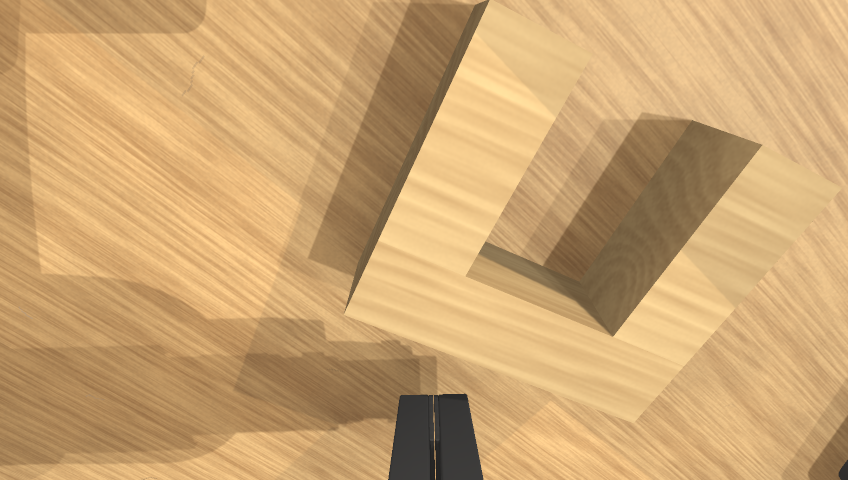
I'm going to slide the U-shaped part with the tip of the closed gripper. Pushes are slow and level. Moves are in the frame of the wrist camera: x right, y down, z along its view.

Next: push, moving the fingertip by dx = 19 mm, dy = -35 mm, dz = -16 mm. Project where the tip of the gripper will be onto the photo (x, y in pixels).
(517, 301)

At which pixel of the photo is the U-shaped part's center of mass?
(548, 249)

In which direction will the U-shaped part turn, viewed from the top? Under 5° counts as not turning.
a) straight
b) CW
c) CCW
a
